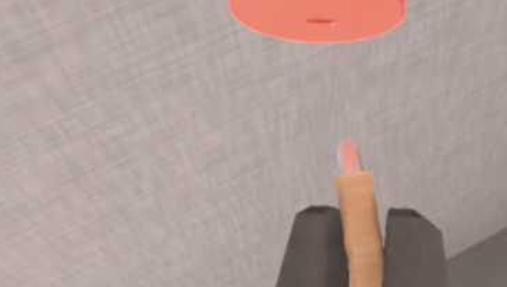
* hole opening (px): (320, 22)
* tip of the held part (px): (347, 141)
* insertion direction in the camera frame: [0.03, -0.91, 0.42]
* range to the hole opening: 16.1 cm
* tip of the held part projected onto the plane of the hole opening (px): (348, 83)
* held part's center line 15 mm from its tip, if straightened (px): (344, 220)
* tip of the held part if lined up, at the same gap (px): (317, 89)
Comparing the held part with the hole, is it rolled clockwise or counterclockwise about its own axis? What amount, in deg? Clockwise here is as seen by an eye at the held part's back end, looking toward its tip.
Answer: Can't tell exactly from this view: somewhere between 6° clockwise and 23° counterclockwise. A closer look or another angle would help.
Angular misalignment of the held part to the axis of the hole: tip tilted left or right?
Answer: left
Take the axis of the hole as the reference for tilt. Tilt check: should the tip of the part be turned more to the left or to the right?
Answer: right
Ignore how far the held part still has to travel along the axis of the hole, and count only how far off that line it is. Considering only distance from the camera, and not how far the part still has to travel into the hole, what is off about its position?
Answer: It is too far from the camera
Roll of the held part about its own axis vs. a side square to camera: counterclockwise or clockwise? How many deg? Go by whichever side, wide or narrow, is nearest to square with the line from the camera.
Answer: Can't tell exactly from this view: probably between 30° clockwise and 1° clockwise. I'd look again from closer, or from another side.
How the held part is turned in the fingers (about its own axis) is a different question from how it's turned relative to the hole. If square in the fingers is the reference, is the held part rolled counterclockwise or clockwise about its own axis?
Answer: clockwise
